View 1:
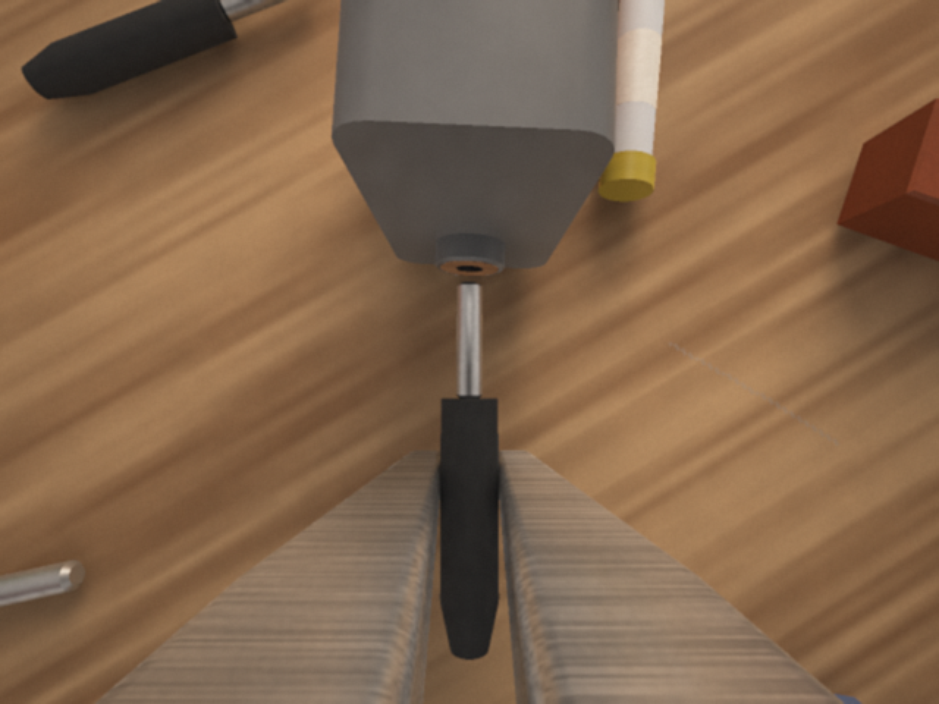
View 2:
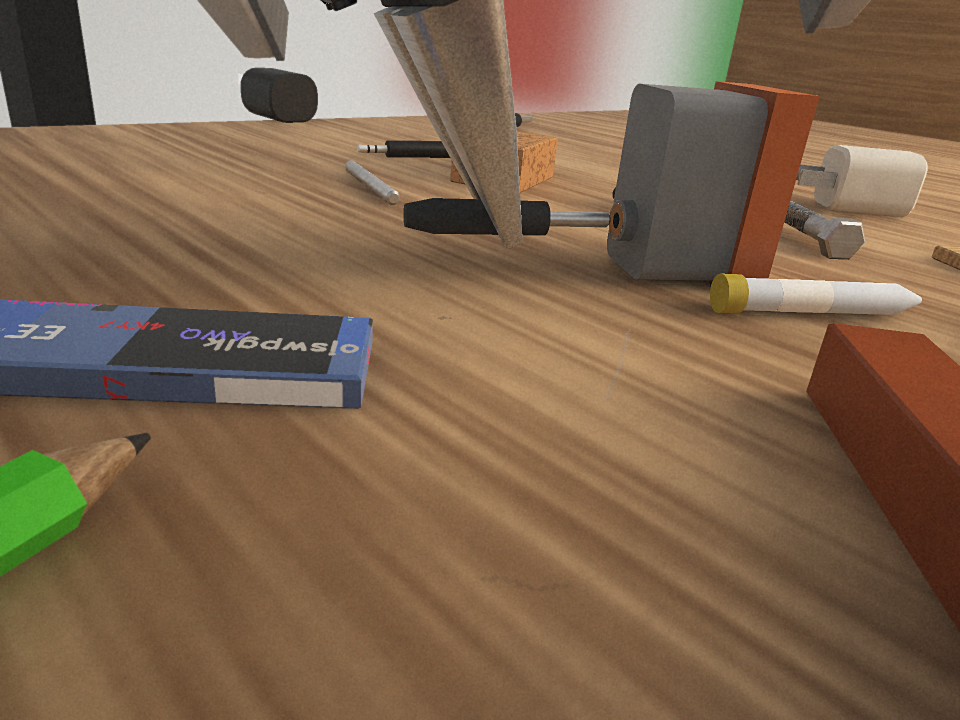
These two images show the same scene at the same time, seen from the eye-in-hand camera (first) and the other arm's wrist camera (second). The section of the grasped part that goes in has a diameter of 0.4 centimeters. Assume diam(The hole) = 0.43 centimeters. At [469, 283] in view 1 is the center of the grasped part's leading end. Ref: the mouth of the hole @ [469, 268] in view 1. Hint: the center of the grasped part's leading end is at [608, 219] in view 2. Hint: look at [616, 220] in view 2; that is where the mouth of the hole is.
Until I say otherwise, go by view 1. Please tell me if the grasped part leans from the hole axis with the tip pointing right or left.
Left
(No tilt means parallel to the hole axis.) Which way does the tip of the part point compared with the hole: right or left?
Left
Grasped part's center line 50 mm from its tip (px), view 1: [469, 615]
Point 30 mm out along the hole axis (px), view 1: [460, 462]
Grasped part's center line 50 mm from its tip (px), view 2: [424, 215]
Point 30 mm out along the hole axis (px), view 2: [508, 216]
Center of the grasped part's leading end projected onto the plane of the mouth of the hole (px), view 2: [616, 220]
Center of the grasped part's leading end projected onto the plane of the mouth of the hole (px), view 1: [470, 268]
